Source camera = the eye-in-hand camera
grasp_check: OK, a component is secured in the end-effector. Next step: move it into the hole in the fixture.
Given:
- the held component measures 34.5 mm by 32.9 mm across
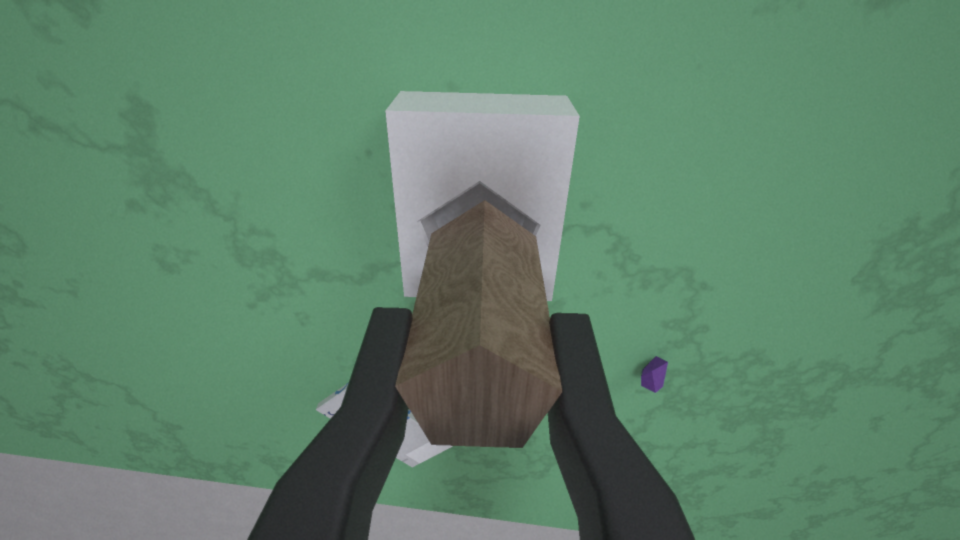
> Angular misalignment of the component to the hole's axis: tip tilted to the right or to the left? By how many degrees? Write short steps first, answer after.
Tip at (483, 249)
50 mm back along its center line: (479, 359)
If it were straight, that would be at (480, 359)
The difference has a component of 0.4 px to the left
At about 4.16 px/mm, that's 0.4 / 4.16 = 0.1 mm
Its back end leans asin(0.1 / 50) = 0° that way
Answer: 0°
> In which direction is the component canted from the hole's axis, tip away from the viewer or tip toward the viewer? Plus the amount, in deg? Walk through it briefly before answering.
Tip at (483, 249)
50 mm back along its center line: (479, 359)
If it were straight, that would be at (480, 359)
The difference has a component of 0.0 px away from the viewer
At about 2.93 px/mm, that's 0.0 / 2.93 = 0.0 mm
Its back end leans asin(0.0 / 50) = 0° that way
Answer: 0°
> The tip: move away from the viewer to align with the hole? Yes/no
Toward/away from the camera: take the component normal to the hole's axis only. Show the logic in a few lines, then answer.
Tip at (483, 249), hole at (478, 240)
Gap along the axis ≈ 8.1 mm
Pushed straight in, it lands at (483, 237)
Its miss has a component of 3.6 px toward the viewer
Scale that way ≈ 2.45 px/mm
Offset = 3.6 / 2.45 = 1.5 mm
Answer: yes
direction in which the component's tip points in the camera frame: [0.02, -0.57, 0.82]
